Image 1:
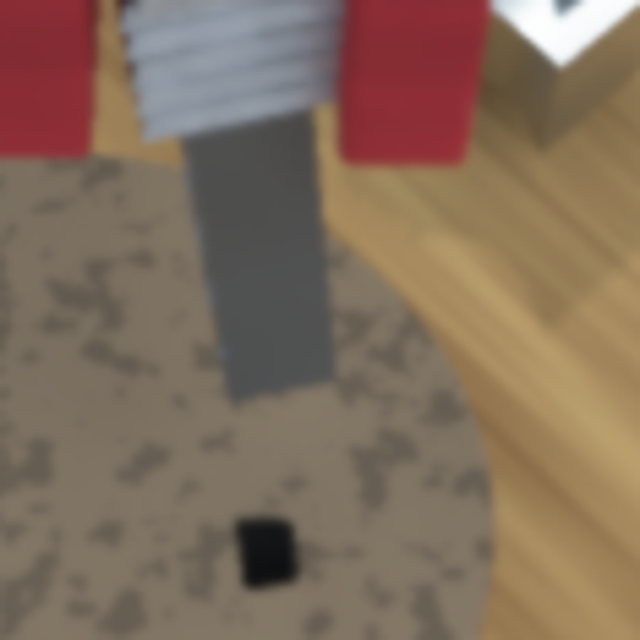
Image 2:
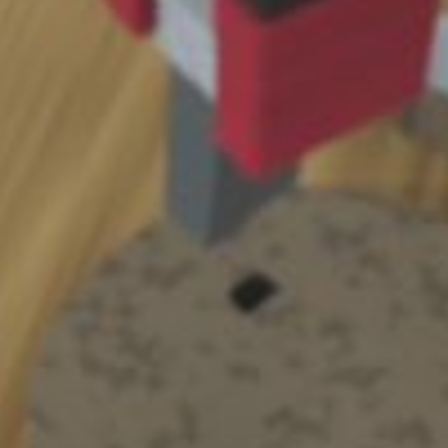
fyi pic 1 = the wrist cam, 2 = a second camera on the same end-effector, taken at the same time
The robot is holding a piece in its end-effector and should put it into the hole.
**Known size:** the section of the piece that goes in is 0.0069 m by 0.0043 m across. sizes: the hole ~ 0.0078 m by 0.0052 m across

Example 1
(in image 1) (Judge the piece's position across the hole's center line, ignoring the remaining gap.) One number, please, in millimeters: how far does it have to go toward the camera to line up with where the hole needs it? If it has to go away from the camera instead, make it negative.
+4.9 mm
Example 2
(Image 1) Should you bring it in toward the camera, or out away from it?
In toward the camera
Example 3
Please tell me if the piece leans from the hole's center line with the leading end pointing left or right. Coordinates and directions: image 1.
Right
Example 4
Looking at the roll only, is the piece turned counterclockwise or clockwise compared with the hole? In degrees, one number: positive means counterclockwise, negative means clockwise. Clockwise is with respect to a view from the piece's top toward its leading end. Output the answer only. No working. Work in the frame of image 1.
+4
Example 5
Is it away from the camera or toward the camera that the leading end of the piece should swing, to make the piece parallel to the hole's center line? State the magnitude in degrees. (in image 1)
Toward, 1°
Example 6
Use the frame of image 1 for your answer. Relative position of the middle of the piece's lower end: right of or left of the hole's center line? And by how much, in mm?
Left, 0.8 mm
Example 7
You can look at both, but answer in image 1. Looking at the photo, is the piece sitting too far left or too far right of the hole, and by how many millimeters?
Too far left, 0.8 mm
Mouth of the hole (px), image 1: (268, 552)
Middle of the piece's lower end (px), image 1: (271, 359)
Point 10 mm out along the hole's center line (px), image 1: (273, 484)
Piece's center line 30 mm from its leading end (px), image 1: (235, 80)
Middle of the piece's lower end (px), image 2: (227, 224)
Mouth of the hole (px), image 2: (252, 292)
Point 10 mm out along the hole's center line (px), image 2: (253, 250)
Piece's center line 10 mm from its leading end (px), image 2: (233, 180)
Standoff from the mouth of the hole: 19.8 mm
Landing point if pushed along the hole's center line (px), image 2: (227, 309)
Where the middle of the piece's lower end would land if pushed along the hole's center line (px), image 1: (261, 504)
